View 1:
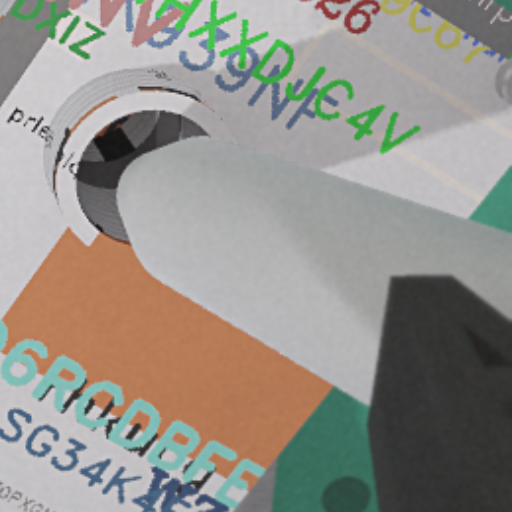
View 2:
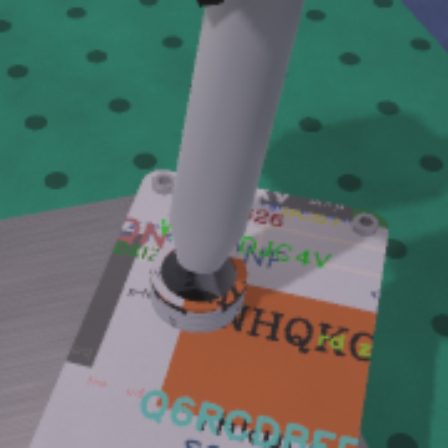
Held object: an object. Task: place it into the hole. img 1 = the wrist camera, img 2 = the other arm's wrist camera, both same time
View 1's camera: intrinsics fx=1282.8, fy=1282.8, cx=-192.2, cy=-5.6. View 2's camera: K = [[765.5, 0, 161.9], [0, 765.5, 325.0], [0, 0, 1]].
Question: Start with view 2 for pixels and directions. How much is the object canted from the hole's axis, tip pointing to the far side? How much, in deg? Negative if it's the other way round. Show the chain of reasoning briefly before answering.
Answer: Tip at [199, 260]
30 mm back along its center line: [228, 123]
If it were straight, that would be at [207, 145]
The difference has a component of 28.2 px to the far side
At about 3.79 px/mm, that's 28.2 / 3.79 = 7.4 mm
Its rear end leans asin(7.4 / 30) = 14° that way, so its tip points to the near side
Answer: -14
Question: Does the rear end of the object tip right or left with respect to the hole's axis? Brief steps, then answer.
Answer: Tip at [199, 260]
30 mm back along its center line: [228, 123]
If it were straight, that would be at [207, 145]
The difference has a component of 19.7 px right
At about 5.74 px/mm, that's 19.7 / 5.74 = 3.4 mm
Its rear end leans asin(3.4 / 30) = 7° that way, so its tip points left
Answer: right
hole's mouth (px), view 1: [148, 179]
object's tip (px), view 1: [156, 193]
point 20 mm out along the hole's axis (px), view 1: [204, 263]
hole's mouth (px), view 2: [198, 271]
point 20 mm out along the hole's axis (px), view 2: [203, 202]
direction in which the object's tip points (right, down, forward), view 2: [-0.14, 0.76, 0.64]
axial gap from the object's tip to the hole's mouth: 3.7 mm
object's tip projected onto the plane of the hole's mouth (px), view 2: [198, 272]
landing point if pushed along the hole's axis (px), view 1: [147, 179]
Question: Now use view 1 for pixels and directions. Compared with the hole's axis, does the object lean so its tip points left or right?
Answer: left
